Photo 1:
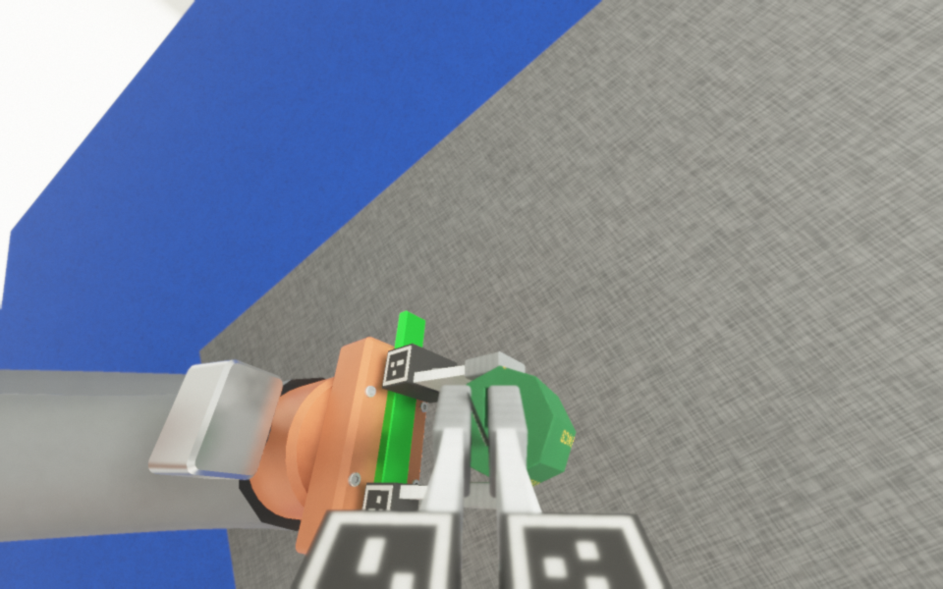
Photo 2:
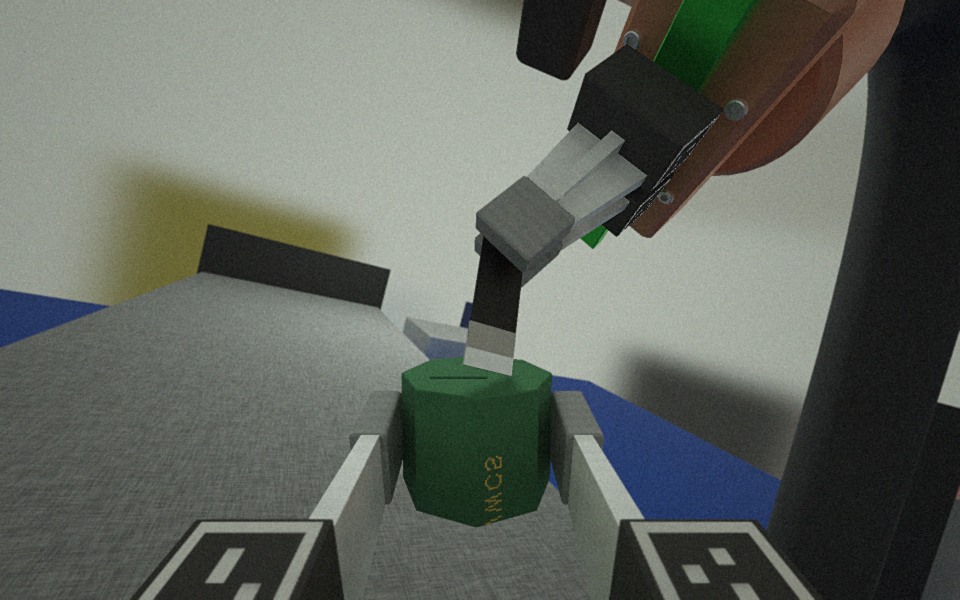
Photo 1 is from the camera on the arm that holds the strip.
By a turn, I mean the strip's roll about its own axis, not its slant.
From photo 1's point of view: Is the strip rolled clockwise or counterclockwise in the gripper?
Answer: counterclockwise
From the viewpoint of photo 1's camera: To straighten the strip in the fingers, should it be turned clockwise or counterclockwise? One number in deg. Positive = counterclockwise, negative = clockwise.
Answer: -24
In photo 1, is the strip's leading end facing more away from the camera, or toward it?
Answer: away
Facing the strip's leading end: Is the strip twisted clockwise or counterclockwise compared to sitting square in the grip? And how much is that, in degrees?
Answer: clockwise, 24°
